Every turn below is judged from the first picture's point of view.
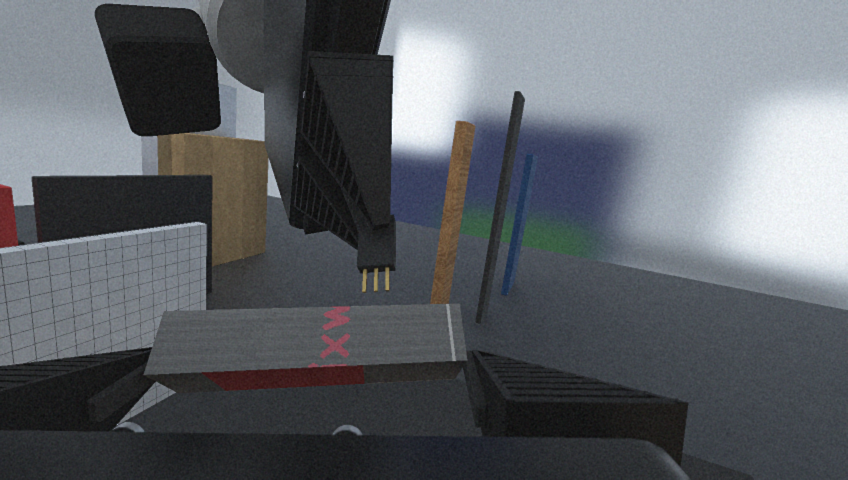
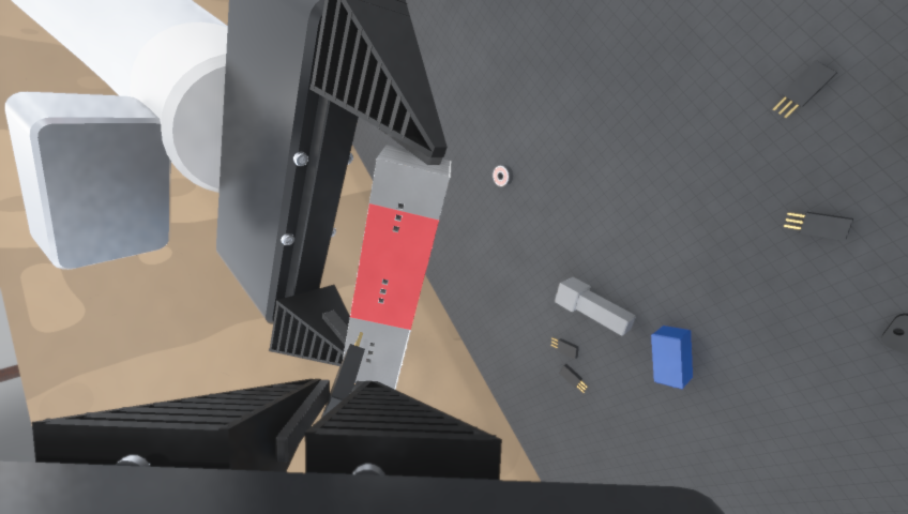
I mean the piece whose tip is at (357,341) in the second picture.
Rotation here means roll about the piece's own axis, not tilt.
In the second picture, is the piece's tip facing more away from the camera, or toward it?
Away
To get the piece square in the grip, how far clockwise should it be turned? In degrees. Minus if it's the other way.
23.3
